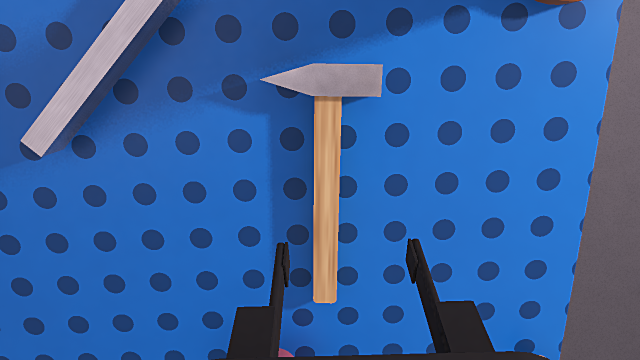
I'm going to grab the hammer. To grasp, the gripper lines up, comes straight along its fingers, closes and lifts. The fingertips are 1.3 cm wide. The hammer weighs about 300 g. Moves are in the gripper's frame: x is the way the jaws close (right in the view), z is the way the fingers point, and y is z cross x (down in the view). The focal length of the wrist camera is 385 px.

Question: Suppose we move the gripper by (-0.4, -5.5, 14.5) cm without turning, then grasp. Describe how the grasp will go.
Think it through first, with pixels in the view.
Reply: Open fingertips: (290, 49) and (366, 46)
Their height above the table: 2.2 cm
Way in: clear.
Between the pads: nothing. They close 0.3 cm to the side of it.
Answer: The fingers miss it, and close on air.

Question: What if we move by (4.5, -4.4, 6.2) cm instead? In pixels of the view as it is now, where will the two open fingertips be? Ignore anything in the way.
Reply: (375, 106) and (476, 103)

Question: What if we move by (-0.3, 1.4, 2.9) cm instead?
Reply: (289, 235) and (388, 232)
